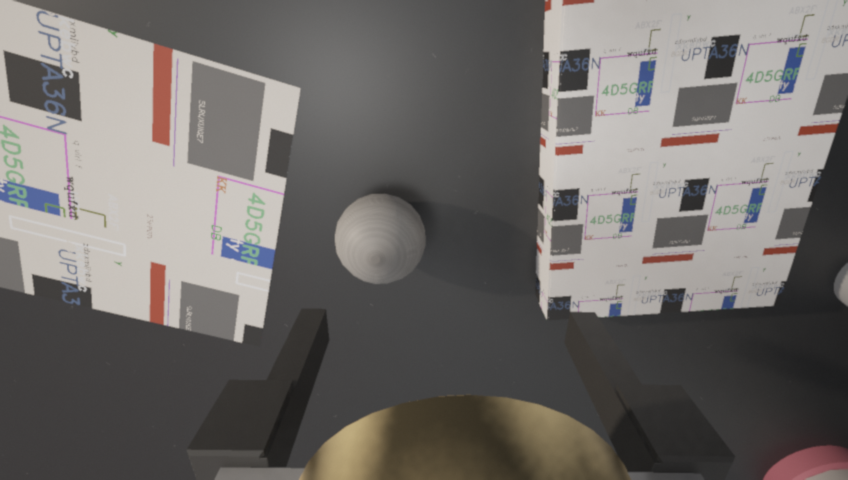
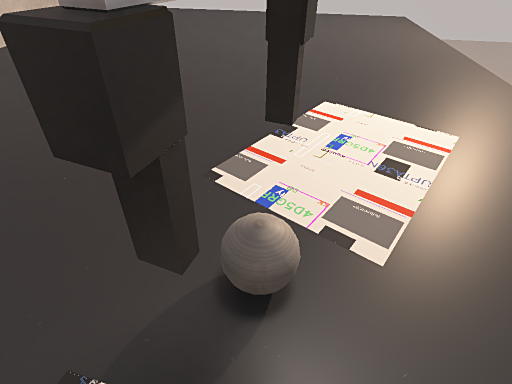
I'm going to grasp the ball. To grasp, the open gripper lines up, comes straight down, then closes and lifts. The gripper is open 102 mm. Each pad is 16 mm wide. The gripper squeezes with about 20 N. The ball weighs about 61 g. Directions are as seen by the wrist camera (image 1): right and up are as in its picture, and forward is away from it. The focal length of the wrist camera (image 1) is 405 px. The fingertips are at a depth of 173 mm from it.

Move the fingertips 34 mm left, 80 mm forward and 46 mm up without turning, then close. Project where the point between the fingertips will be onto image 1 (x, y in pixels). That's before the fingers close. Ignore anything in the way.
[386, 224]

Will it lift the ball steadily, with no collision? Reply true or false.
true

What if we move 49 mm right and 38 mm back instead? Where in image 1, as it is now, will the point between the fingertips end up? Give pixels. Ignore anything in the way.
[599, 349]

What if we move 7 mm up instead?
[447, 308]

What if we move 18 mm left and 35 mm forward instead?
[409, 311]

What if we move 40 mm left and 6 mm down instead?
[354, 340]
